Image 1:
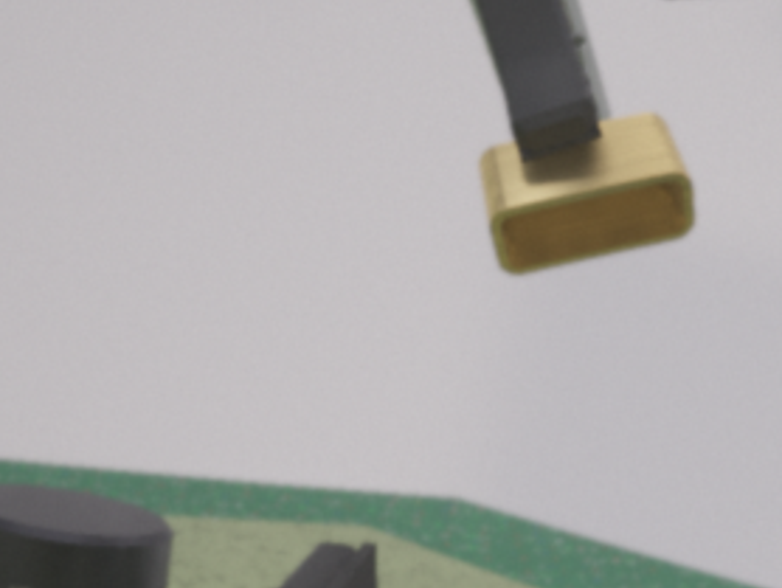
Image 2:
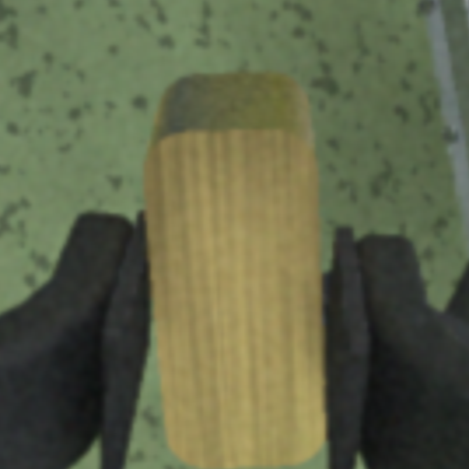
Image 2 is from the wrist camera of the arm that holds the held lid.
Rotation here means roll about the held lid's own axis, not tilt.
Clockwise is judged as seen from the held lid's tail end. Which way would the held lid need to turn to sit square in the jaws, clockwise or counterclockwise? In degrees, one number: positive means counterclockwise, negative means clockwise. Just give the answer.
-7
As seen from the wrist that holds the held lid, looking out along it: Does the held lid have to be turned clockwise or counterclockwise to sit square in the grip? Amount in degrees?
Clockwise, 7 degrees
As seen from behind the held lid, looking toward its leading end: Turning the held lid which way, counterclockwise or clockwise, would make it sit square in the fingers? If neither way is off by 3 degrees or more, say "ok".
Clockwise
